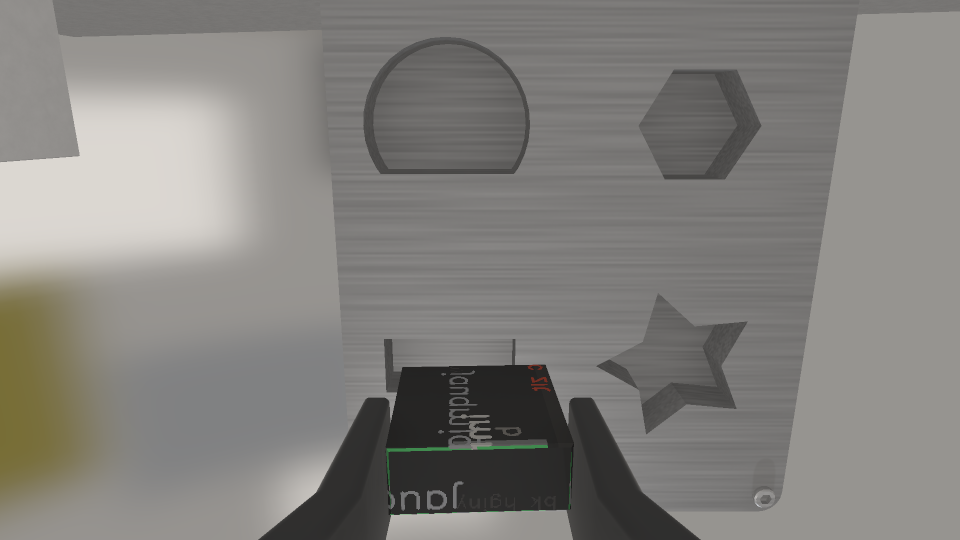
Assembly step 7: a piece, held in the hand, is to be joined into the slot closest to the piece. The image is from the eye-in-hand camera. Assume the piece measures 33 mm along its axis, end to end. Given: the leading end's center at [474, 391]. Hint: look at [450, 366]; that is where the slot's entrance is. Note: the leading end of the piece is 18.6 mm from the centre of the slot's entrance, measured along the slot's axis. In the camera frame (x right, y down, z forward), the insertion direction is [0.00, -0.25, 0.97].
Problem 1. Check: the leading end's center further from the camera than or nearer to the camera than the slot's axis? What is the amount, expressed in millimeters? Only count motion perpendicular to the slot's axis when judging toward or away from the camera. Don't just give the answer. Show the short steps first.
Leading end at [474, 391], slot at [450, 366]
Gap along the axis ≈ 18.6 mm
Pushed straight in, it lands at [474, 358]
Its miss has a component of 8.8 px nearer to the camera
Scale that way ≈ 3.43 px/mm
Offset = 8.8 / 3.43 = 2.6 mm
So: Nearer, 2.6 mm
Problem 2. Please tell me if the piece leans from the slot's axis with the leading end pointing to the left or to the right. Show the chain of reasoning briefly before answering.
Leading end at [474, 391]
30 mm back along its center line: [479, 469]
If it were straight, that would be at [472, 469]
The difference has a component of 6.8 px to the right
At about 5.43 px/mm, that's 6.8 / 5.43 = 1.3 mm
Its rear end leans asin(1.3 / 30) = 2° that way, so its leading end points to the left
So: Left
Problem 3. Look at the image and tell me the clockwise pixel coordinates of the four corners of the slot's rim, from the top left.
[383, 338], [515, 338], [514, 392], [386, 392]
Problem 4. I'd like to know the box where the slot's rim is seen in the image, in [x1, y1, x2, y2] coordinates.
[383, 338, 515, 392]
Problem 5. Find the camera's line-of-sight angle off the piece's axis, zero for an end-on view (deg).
28°
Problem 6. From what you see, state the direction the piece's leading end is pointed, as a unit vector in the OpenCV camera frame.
[-0.04, -0.25, 0.97]
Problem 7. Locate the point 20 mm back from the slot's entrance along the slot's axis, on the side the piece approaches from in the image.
[445, 402]
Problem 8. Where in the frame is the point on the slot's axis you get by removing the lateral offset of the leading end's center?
[446, 399]
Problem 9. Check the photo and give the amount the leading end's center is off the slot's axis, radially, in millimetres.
7.0 mm
